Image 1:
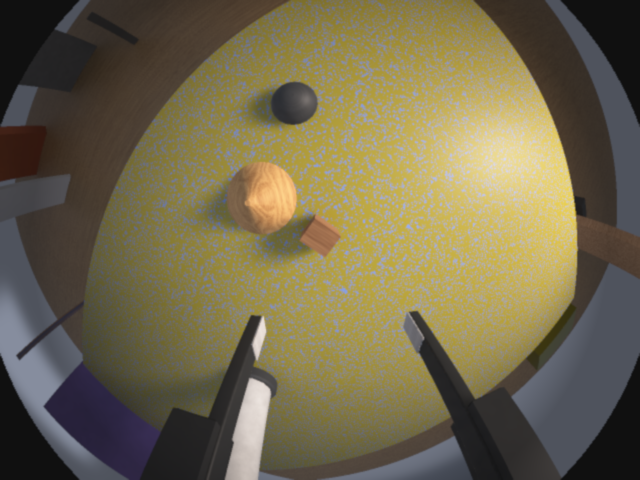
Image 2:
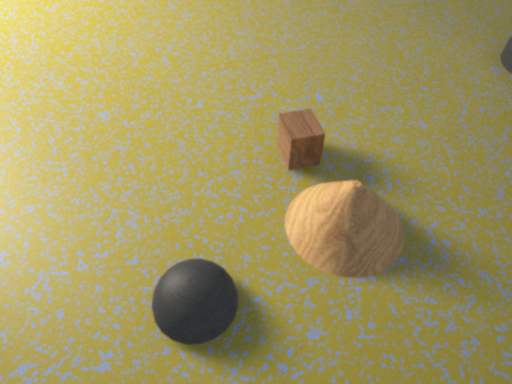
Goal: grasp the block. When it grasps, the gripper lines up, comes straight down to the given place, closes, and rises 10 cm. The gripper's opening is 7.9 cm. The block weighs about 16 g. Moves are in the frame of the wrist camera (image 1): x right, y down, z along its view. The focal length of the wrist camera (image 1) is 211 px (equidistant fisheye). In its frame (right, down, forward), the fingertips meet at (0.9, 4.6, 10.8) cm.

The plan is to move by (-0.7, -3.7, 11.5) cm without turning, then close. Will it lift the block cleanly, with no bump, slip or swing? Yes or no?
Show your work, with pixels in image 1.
Open fingertips: (285, 249) and (359, 248)
Their height above the table: 1.7 cm
Way in: clear.
The fingers overlap it by 1.5 cm from their tips.
They meet a corner or a slope.
That's too steep for friction to hold.
Answer: No

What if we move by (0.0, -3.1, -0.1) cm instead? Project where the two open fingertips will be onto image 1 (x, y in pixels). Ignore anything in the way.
(261, 269) and (409, 267)

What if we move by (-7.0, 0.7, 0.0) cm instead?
(168, 321) and (281, 335)

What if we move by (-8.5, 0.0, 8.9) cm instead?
(209, 284) and (282, 287)

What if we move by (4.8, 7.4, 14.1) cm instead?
(334, 334) and (393, 330)
